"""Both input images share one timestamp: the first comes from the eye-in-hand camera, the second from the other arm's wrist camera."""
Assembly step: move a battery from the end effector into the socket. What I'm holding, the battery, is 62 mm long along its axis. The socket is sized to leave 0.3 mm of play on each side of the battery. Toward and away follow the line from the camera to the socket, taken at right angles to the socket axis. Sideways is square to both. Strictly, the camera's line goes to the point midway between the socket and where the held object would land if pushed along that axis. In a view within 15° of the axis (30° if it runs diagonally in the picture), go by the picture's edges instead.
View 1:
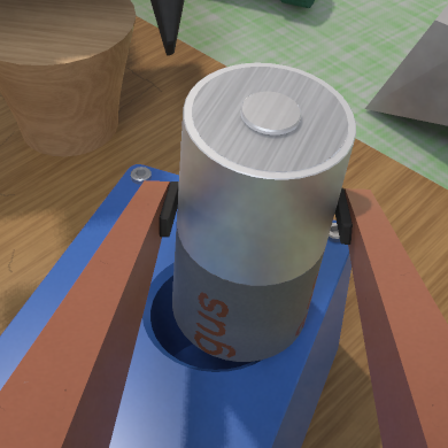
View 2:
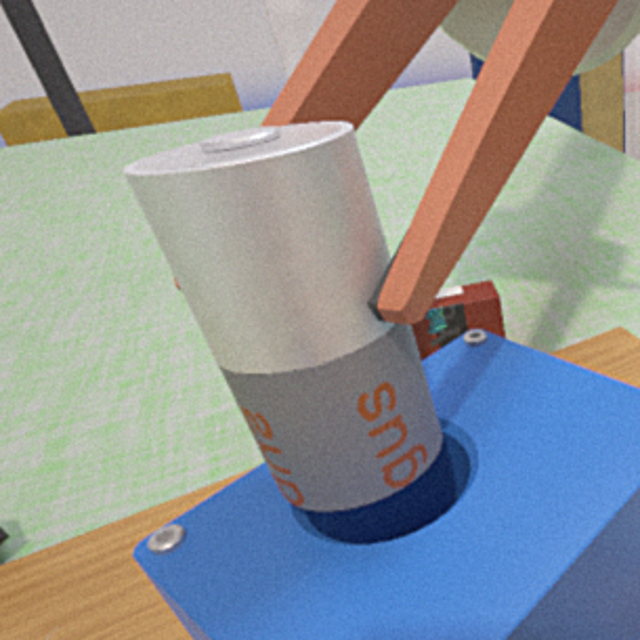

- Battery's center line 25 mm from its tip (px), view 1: [250, 237]
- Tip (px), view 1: [239, 303]
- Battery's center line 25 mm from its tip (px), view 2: [321, 348]
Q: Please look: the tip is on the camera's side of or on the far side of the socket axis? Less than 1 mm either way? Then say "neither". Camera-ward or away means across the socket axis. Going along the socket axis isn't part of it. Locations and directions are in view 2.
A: Far side
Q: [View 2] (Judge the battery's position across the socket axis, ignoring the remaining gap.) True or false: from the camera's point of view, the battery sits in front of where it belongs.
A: False
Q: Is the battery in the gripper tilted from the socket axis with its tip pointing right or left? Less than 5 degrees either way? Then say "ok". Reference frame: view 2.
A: ok
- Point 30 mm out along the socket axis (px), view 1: [217, 222]
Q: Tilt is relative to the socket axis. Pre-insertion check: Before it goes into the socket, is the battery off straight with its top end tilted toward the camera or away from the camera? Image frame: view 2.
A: Its top end is tilted 5° away from the camera.
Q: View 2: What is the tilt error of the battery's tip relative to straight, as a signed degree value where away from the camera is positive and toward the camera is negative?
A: -5°
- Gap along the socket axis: 3 mm
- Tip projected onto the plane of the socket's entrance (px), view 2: [366, 465]
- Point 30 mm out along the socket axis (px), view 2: [346, 348]
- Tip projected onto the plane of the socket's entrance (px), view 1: [239, 310]
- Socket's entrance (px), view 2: [386, 472]
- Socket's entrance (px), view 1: [218, 307]
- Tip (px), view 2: [362, 455]
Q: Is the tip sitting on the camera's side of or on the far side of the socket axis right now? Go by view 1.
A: Camera's side
